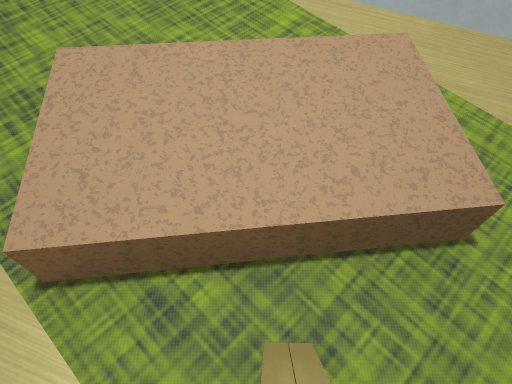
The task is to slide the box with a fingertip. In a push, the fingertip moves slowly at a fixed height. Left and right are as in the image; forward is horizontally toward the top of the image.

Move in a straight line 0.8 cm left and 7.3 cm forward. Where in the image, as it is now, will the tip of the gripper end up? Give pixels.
(260, 174)

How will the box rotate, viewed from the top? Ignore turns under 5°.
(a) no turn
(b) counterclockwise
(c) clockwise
a
